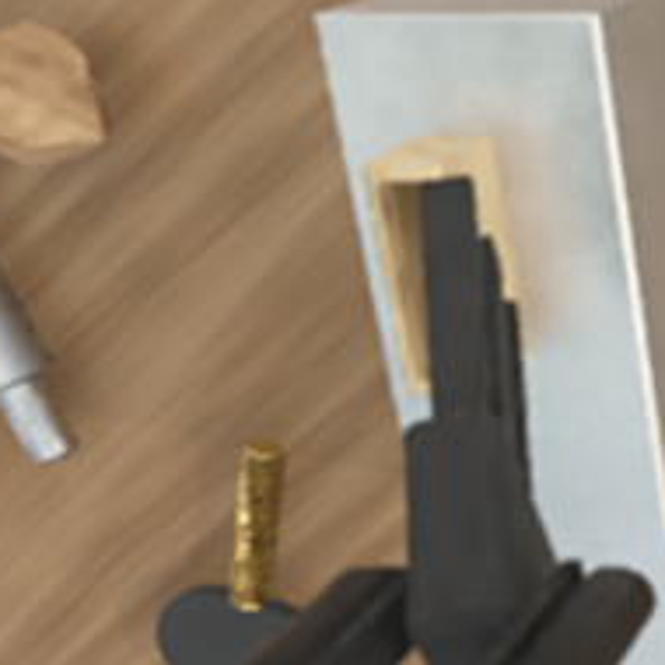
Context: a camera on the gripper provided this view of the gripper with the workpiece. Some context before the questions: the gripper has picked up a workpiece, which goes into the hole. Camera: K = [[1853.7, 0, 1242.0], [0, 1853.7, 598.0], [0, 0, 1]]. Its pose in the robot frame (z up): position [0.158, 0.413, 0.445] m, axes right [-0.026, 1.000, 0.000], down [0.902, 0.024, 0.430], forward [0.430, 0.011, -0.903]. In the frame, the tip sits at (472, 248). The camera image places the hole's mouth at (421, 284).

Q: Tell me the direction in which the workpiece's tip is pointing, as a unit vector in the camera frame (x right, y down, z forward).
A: [-0.26, -0.80, 0.53]
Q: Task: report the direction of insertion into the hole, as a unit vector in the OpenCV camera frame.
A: [0.00, -0.43, 0.90]
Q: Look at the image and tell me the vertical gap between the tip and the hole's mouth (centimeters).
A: 0.57
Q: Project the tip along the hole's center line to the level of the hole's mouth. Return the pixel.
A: (496, 232)
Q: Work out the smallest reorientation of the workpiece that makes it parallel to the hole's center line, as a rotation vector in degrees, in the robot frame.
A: [17, -30, 0]
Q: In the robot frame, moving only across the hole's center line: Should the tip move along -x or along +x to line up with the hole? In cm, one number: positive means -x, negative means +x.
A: -0.49
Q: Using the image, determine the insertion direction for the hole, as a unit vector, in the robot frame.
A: [0.00, 0.00, -1.00]
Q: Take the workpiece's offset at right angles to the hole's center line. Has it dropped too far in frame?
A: No
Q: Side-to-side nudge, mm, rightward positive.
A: -7.5 mm
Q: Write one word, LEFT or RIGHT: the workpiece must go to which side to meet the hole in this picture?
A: LEFT
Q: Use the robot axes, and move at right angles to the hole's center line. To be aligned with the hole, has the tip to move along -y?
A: Yes
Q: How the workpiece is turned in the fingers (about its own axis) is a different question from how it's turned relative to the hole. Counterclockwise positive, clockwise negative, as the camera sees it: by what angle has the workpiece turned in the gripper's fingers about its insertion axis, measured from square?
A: -4°
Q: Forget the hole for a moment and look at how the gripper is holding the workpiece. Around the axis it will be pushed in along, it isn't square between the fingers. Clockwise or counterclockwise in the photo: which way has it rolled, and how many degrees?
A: clockwise, 4 degrees
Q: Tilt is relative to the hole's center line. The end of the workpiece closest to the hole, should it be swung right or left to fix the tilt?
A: It should be swung right.
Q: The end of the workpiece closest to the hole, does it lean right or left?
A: It leans left.
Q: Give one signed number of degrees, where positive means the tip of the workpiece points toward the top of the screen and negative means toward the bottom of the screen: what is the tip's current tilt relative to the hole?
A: 30
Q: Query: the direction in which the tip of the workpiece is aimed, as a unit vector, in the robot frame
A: [-0.49, -0.28, -0.83]
